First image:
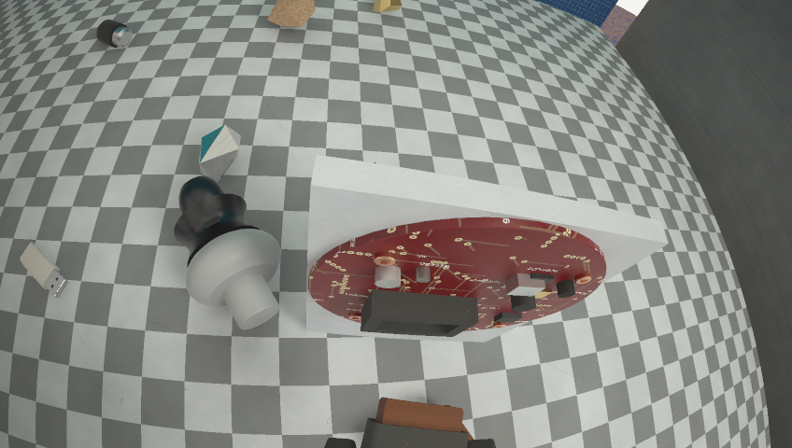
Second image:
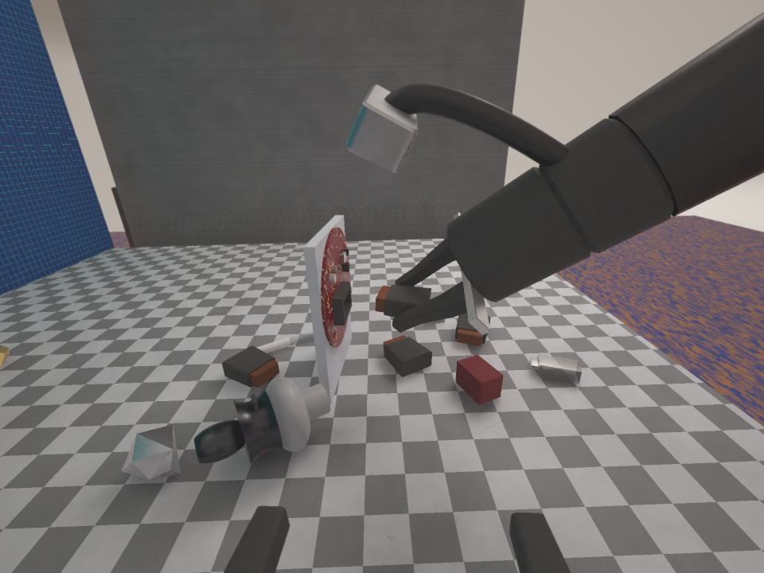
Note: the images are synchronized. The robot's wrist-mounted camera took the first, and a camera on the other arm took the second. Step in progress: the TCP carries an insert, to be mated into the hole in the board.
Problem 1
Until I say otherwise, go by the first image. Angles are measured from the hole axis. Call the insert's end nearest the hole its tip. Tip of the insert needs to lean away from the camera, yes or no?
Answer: Yes

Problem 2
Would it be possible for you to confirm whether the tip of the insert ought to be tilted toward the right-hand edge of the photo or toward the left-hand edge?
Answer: It ought to be tilted toward the left-hand edge.

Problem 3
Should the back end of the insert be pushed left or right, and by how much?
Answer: Right, 8.5°

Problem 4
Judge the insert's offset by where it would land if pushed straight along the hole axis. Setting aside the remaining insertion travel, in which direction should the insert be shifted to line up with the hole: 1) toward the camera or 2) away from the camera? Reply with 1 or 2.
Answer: 2

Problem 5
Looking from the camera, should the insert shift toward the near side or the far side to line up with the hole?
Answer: Far side

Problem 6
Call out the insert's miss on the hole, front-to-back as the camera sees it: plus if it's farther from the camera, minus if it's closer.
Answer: -5 mm

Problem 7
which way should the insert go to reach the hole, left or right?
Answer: left

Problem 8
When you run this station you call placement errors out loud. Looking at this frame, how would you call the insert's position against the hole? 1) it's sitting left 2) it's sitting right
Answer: 2
